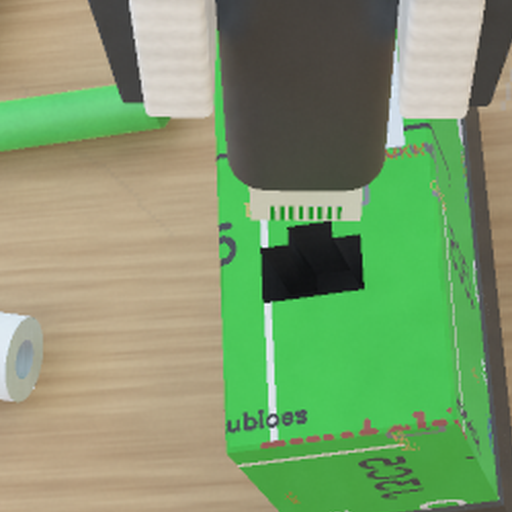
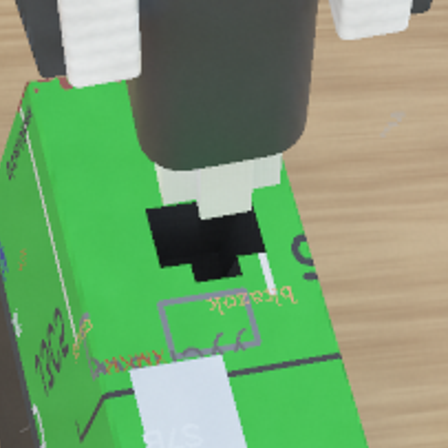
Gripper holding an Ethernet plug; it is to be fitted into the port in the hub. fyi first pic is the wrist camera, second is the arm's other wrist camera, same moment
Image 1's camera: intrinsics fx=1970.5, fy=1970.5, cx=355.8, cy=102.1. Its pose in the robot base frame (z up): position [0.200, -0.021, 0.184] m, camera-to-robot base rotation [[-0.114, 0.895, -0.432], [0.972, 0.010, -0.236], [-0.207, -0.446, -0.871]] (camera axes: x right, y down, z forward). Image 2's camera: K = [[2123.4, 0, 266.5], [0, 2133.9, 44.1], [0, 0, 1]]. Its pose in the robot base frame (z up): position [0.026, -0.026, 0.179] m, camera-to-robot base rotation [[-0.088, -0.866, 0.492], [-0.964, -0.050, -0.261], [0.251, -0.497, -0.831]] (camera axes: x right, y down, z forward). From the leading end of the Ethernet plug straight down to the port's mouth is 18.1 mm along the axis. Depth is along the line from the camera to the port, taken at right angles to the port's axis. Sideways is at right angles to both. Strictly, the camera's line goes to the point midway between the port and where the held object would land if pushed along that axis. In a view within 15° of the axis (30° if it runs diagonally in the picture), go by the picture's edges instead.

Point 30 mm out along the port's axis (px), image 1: [244, 158]
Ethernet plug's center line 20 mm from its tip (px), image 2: [215, 72]
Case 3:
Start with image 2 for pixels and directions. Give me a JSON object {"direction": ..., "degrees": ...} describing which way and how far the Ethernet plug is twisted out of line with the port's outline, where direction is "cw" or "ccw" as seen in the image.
{"direction": "cw", "degrees": 3}
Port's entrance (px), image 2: [205, 230]
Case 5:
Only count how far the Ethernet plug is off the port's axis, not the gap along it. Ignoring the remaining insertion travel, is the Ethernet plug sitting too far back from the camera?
No.
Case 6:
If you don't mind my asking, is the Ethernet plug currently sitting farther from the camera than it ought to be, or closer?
closer
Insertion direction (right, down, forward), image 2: [-0.25, 0.50, 0.83]
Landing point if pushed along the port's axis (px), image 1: [342, 257]
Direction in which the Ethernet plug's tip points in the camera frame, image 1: [-0.03, 0.46, 0.89]
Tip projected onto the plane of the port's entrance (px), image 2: [175, 242]
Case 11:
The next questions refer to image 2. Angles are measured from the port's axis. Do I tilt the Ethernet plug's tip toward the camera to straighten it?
Yes.
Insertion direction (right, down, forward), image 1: [0.21, 0.45, 0.87]
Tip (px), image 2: [215, 165]
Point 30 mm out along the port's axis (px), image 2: [277, 95]
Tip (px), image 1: [305, 193]
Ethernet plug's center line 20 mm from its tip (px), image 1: [306, 106]
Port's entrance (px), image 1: [311, 268]
